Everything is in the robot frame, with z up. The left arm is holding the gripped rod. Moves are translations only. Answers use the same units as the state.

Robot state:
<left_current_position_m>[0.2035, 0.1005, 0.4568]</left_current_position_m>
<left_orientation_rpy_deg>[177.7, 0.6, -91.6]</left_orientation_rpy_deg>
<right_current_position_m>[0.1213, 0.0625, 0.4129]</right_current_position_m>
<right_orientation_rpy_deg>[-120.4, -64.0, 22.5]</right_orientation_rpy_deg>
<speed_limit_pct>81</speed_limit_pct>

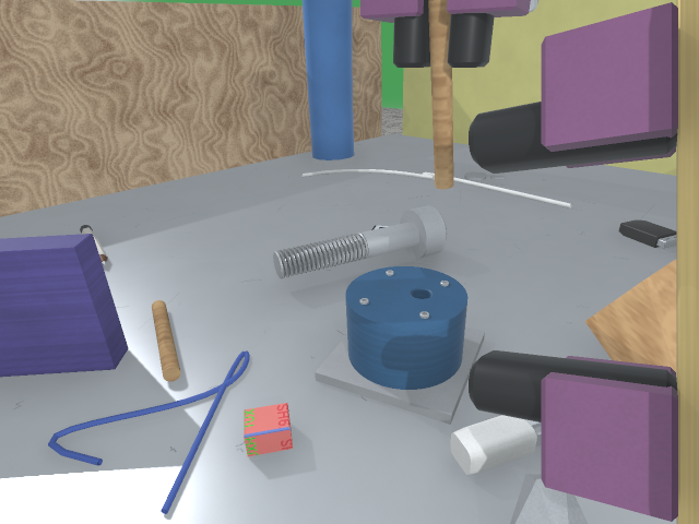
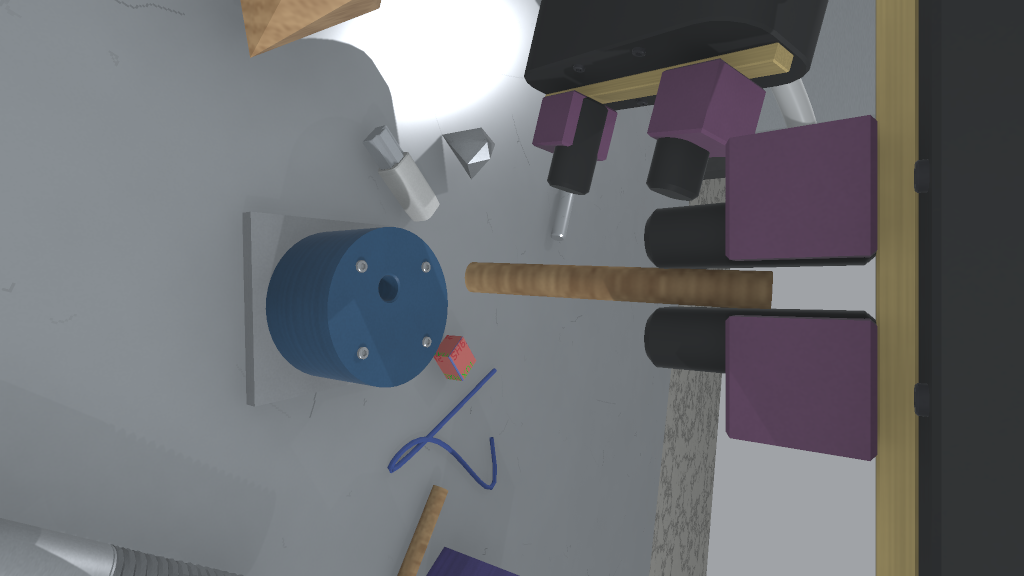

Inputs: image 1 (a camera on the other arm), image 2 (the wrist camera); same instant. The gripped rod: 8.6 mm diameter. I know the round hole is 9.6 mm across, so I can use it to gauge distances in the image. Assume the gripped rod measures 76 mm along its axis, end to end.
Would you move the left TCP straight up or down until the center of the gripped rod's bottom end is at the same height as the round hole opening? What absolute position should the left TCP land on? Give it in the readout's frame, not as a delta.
[0.2035, 0.1005, 0.4064]
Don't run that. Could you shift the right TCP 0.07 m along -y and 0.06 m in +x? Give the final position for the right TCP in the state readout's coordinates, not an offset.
[0.1813, -0.0075, 0.4129]
